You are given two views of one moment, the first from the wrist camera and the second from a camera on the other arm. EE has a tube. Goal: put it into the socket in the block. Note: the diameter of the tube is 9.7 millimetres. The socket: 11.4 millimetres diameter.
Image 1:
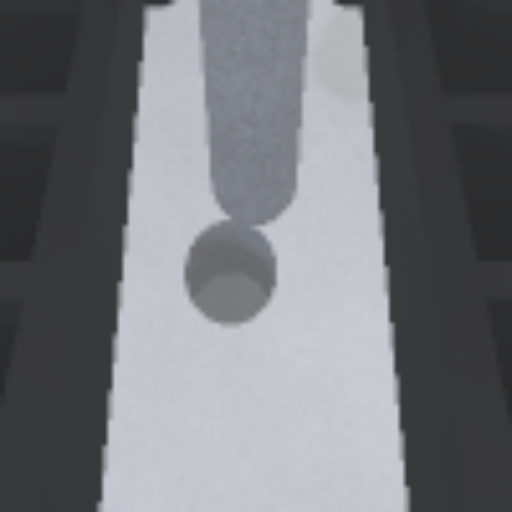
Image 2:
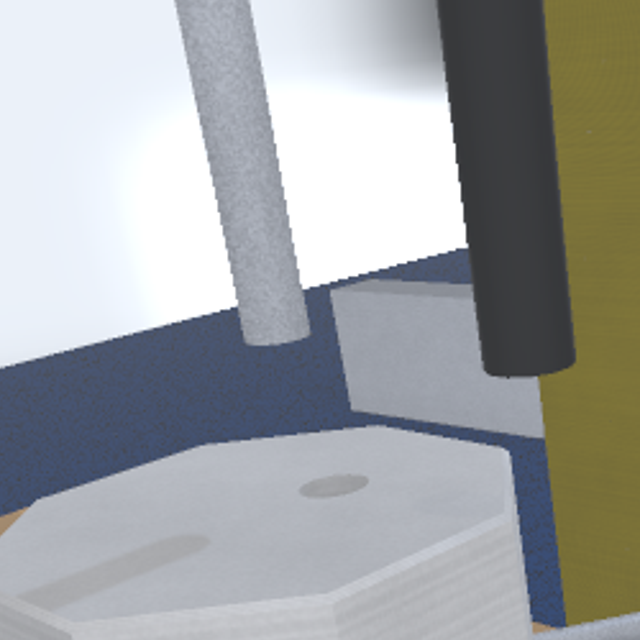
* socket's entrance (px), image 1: [230, 271]
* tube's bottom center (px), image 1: [254, 178]
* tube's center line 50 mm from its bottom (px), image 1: [254, 17]
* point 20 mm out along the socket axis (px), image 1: [230, 228]
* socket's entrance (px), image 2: [333, 485]
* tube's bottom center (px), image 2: [277, 337]
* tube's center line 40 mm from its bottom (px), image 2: [220, 44]
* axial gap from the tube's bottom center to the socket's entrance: 25.0 mm
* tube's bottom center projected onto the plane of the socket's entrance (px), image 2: [309, 494]
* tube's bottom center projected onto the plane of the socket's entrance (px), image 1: [252, 235]
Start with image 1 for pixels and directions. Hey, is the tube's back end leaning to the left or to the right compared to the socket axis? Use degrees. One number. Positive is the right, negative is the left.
0
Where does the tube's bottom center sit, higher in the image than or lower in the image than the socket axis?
higher
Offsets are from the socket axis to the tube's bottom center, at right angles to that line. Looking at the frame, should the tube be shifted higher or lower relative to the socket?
Lower
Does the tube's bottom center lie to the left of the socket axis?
no
